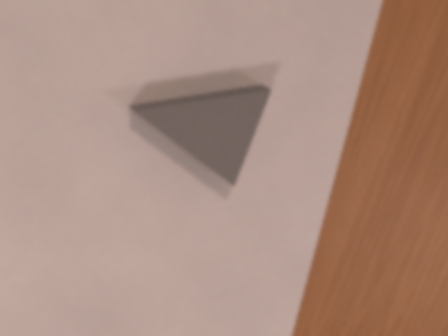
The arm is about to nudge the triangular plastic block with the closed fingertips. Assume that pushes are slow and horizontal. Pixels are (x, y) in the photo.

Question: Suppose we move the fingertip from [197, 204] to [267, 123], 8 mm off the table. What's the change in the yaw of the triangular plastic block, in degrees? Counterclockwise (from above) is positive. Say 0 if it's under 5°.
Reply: 59
